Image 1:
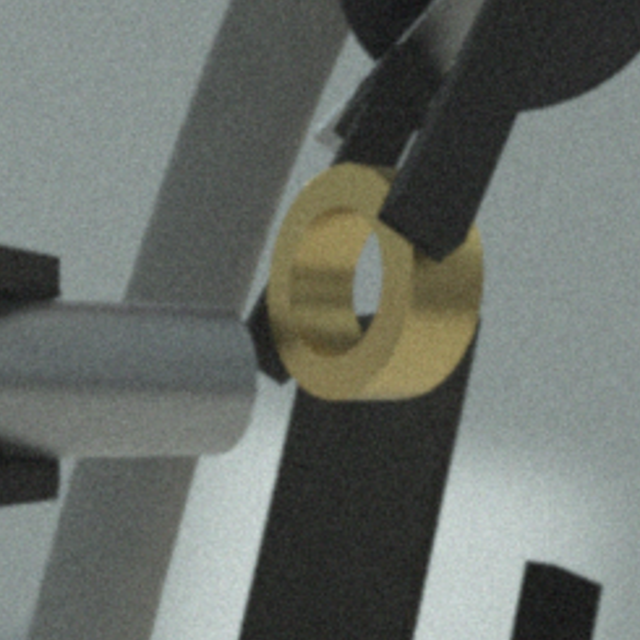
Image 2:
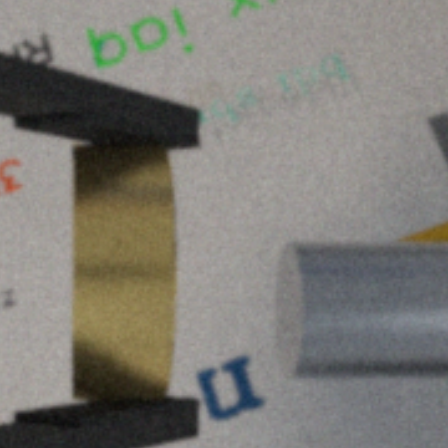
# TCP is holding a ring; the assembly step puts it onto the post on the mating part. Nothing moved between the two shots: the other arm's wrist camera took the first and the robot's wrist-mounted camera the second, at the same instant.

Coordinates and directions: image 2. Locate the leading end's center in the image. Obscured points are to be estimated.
x=163, y=272

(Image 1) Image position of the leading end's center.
x=332, y=282

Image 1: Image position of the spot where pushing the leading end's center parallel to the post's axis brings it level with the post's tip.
x=214, y=276

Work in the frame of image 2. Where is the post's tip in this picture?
x=287, y=310

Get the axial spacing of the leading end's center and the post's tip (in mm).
24 mm

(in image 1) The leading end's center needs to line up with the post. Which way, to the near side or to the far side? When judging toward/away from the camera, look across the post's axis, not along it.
Near side

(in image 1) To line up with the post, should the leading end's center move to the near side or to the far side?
Near side

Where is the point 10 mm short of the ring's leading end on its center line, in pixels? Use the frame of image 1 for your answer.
x=378, y=284

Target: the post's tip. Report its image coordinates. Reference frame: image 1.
x=216, y=380

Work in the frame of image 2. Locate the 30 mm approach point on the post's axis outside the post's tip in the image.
x=122, y=310

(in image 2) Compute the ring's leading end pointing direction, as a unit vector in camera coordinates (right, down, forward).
[0.99, 0.00, 0.12]

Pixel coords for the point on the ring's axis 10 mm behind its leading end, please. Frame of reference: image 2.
x=102, y=272

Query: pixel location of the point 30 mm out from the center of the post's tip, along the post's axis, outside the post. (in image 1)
x=361, y=382

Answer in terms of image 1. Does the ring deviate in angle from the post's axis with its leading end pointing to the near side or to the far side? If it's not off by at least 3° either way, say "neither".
neither

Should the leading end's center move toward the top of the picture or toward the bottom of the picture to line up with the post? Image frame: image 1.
Down

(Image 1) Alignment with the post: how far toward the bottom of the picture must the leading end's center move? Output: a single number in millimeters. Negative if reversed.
18

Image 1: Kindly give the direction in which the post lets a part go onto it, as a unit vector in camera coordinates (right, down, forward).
[-0.93, 0.01, -0.38]

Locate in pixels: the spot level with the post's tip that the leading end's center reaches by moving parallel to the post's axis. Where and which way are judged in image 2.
x=307, y=273

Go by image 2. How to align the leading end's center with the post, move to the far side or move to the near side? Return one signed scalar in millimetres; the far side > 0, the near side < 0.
16

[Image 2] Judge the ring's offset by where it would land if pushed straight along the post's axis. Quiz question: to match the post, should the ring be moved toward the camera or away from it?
Away from it

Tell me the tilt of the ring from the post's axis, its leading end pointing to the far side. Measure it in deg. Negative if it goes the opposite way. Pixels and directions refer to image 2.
0

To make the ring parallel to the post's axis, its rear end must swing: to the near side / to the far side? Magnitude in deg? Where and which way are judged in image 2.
0°
